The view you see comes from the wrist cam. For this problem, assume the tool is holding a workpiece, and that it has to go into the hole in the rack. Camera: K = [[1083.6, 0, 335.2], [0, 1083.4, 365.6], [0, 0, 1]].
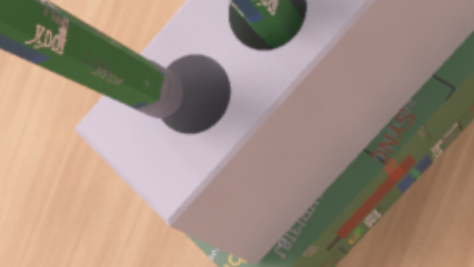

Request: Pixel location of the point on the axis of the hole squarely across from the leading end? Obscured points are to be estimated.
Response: (188, 90)

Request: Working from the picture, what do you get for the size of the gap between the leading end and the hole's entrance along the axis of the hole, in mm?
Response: 2.0 mm

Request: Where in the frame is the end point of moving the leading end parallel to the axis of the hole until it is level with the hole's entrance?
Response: (165, 97)

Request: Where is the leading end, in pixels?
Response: (161, 94)

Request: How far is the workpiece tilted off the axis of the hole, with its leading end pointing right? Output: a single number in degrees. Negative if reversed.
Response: -3

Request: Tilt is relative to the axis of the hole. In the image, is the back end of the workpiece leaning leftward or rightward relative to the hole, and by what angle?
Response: Rightward, 3°

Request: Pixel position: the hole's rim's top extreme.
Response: (192, 54)

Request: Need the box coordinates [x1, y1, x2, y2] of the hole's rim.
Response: [154, 54, 230, 134]

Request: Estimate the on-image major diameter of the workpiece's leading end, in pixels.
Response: 38 px

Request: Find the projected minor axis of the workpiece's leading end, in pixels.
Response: 35 px

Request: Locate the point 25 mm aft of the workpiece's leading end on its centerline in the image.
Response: (105, 65)

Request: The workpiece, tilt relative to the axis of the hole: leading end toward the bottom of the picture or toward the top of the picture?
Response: Up

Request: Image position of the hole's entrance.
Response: (192, 94)
